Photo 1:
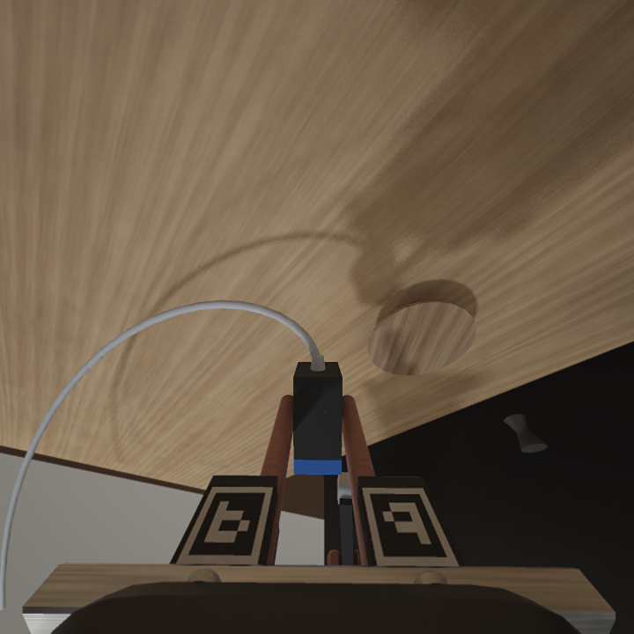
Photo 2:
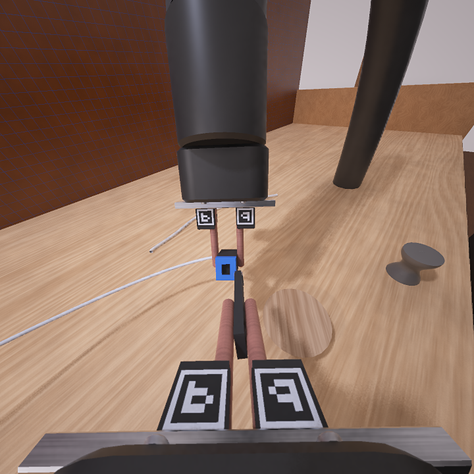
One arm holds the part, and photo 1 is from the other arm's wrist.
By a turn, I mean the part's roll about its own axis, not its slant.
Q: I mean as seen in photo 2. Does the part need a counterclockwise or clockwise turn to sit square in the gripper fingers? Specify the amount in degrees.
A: 6° clockwise
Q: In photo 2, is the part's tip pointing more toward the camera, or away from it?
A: Away
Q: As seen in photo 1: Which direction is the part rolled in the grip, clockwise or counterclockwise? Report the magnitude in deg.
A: 6° clockwise
